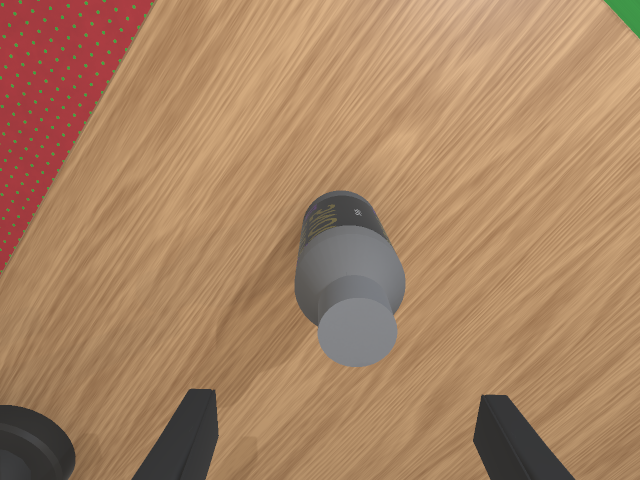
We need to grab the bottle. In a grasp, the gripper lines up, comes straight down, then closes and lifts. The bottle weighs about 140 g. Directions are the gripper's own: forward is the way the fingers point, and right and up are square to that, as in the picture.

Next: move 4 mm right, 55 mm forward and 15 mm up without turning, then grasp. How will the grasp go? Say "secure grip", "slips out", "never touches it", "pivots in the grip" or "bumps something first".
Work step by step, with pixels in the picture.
Open fingertips: (257, 283) and (442, 287)
Their height above the table: 101 mm
Way in: clear.
The fingers overlap it by 24 mm from their tips.
Width at the pads: 31 mm
Once gripped, the pads press on it about 30° from head-on.
Weight: about 140 g
Center of mass: (345, 258), 7 mm horizontally from the middle of where it's gripped
The pads can hold that.
Answer: secure grip
